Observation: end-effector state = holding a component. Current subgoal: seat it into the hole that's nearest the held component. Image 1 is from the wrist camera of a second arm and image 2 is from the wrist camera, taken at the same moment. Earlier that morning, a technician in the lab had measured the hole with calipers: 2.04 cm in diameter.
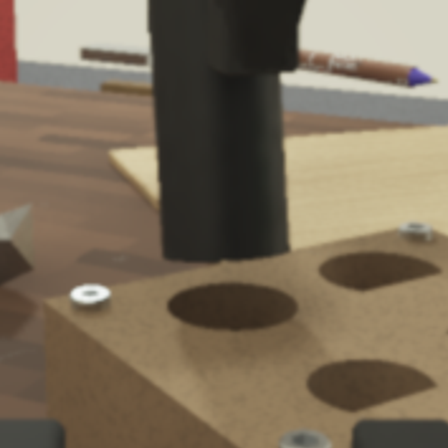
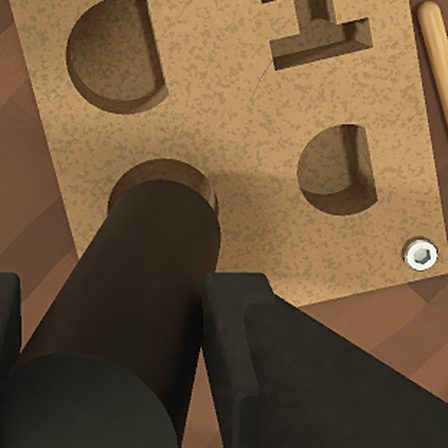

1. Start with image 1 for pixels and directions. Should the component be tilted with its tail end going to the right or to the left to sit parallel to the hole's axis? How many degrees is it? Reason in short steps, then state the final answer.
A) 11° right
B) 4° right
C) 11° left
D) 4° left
Tip at (226, 253)
20 mm back along its center line: (219, 123)
If it were straight, that would be at (227, 126)
The difference has a component of 8.6 px to the left
At about 6.64 px/mm, that's 8.6 / 6.64 = 1.3 mm
Its tail end leans asin(1.3 / 20) = 4° that way, so its tip points to the right
=> B
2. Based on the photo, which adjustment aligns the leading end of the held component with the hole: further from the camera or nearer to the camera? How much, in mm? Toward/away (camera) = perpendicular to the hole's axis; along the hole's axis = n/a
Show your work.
Image 1: tip at (226, 253), hole at (232, 305)
Image 2: tip at (163, 234), hole at (162, 212)
Let g be the gap along the axis, d the offset away from image 1's camera, and s the offset to the right in image 1
s ≈ -1.0 mm
In image 1 it looks 7.8 mm out along the axis: 0.93 g + 0.36 d = 7.8
In image 2 it looks -0.6 mm across the axis (right is positive): -0.86 d + 0.51 s = -0.6
Solving: g = 8.3 mm, d = 0.1 mm
=> nearer, 0.1 mm
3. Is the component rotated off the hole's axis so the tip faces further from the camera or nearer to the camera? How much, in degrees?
nearer, 12°
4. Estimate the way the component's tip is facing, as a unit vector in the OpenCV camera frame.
[0.06, 1.00, 0.05]
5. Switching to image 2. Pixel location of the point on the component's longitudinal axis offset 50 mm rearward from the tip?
(96, 402)
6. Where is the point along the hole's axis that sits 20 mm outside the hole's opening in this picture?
(171, 257)
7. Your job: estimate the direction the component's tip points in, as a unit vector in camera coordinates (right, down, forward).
[0.21, -0.20, 0.96]
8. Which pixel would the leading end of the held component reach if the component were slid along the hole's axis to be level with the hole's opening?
(160, 217)
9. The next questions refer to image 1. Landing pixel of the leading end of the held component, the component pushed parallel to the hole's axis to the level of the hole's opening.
(226, 305)
